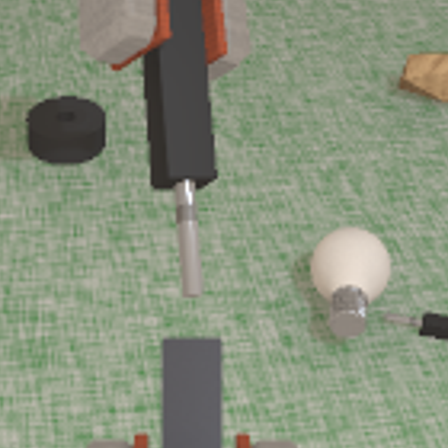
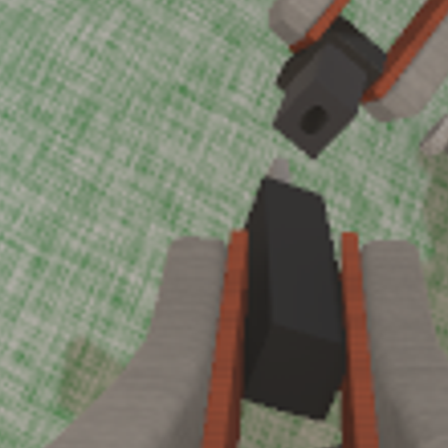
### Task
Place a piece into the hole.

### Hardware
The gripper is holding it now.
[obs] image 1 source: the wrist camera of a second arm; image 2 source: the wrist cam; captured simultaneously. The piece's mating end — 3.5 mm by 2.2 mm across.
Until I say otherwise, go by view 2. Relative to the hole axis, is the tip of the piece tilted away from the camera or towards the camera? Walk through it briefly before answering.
Tip at (278, 171)
30 mm back along its center line: (288, 275)
If it were straight, that would be at (228, 299)
The difference has a component of 39.6 px towards the camera
At about 9.32 px/mm, that's 39.6 / 9.32 = 4.2 mm
Its tail end leans asin(4.2 / 30) = 8° that way, so its tip points away from the camera
Answer: away

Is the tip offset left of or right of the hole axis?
left

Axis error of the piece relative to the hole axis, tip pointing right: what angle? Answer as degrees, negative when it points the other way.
-8

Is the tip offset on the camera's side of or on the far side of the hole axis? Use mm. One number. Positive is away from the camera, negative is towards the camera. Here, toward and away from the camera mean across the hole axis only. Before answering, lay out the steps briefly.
View 2: tip at (278, 171), hole at (313, 120)
View 1: tip at (193, 295), hole at (192, 345)
Let g be the gap along the axis, d the offset away from view 2's camera, and s the offset to the right in view 2
s ≈ -1.9 mm
In view 2 it looks 6.9 mm out along the axis: 0.38 g + 0.93 d + 0.02 s = 6.9
In view 1 it looks 6.2 mm out along the axis: 0.97 g - 0.21 d + 0.09 s = 6.2
Solving: g = 7.5 mm, d = 4.4 mm
Answer: +4.4

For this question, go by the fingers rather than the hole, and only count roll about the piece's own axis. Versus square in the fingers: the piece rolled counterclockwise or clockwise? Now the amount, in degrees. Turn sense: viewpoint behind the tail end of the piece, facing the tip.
Hard to tell from this view: probably between 50° clockwise and 15° clockwise. I'd look again from closer, or from another side.
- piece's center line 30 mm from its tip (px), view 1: (174, 71)
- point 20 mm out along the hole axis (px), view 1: (192, 189)
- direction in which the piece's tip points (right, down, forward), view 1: [0.08, 0.98, -0.18]
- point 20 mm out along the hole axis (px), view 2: (290, 188)
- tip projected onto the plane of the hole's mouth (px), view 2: (287, 146)
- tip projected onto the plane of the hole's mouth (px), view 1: (193, 354)
